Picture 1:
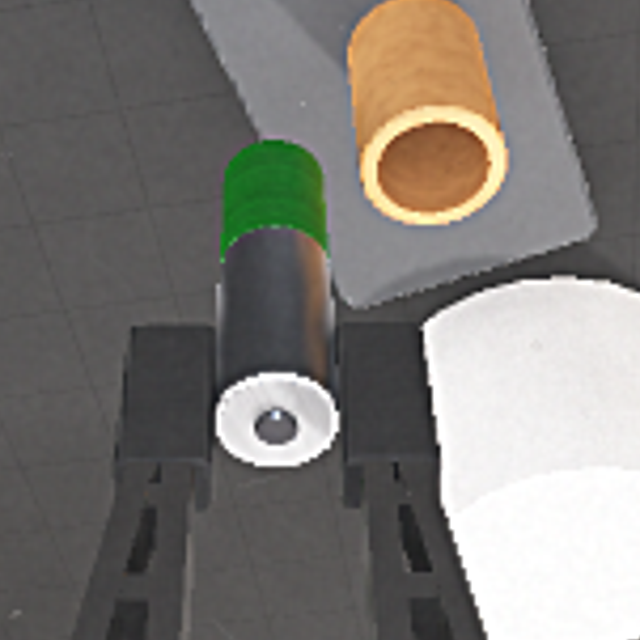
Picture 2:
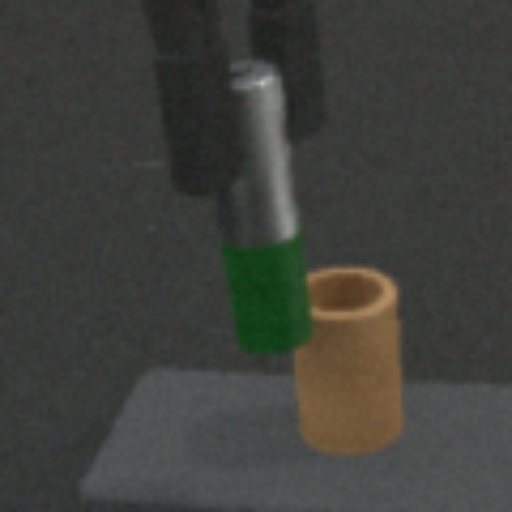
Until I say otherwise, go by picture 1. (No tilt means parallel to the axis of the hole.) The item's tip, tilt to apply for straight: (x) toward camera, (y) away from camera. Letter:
x
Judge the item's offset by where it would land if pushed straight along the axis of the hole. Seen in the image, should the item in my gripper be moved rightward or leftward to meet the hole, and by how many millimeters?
Rightward, 22.8 mm
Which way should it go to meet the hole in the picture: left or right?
Right
